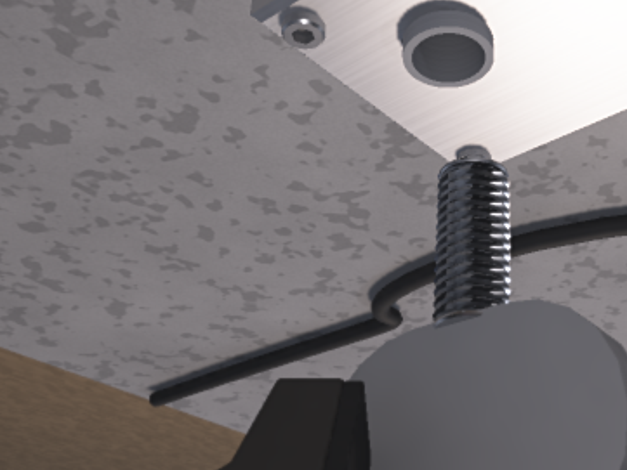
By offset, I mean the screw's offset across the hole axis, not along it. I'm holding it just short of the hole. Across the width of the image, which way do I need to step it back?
To the left.
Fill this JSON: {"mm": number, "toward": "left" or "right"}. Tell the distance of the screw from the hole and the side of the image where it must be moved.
{"mm": 3.0, "toward": "left"}
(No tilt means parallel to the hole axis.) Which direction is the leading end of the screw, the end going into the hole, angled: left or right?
right
